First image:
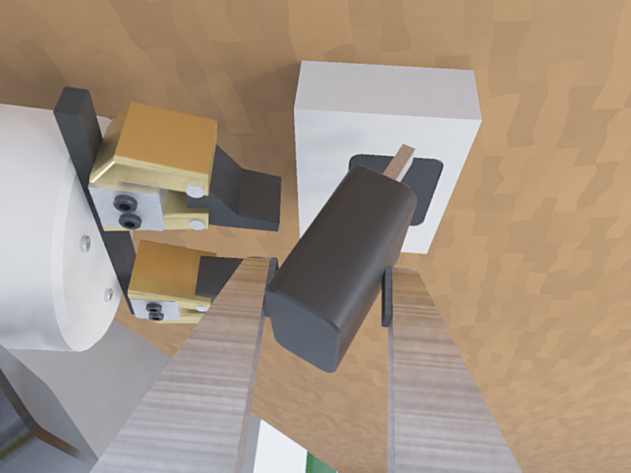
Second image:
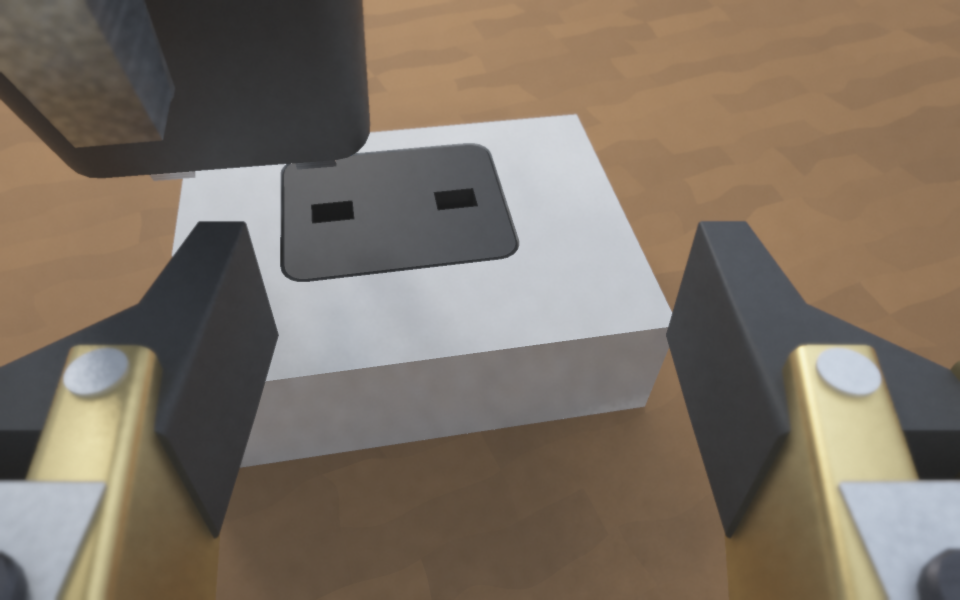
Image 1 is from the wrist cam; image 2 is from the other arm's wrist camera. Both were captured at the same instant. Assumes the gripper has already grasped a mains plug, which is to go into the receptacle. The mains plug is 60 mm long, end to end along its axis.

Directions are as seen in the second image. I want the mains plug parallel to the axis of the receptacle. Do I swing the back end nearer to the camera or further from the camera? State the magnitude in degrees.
26 degrees further
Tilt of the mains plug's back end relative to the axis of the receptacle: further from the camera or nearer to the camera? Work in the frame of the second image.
nearer
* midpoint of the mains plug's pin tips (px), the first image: (401, 176)
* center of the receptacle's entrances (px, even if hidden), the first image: (389, 193)
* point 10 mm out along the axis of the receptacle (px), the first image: (389, 215)
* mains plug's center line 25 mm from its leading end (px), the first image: (365, 234)
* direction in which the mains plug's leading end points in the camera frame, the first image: [0.51, -0.73, 0.46]
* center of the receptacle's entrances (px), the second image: (394, 205)
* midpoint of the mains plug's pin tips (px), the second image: (246, 163)
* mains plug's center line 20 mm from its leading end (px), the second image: (215, 95)
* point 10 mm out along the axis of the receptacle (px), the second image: (391, 160)
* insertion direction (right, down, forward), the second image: [-0.02, 0.65, 0.76]
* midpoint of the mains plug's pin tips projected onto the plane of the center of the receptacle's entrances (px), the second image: (262, 217)
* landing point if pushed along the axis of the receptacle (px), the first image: (400, 149)
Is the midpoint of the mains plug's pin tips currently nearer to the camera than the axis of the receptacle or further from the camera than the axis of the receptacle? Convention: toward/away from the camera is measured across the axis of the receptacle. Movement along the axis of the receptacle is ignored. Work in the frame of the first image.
nearer
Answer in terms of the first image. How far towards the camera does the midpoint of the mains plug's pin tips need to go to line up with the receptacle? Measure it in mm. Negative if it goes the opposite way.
-22.7
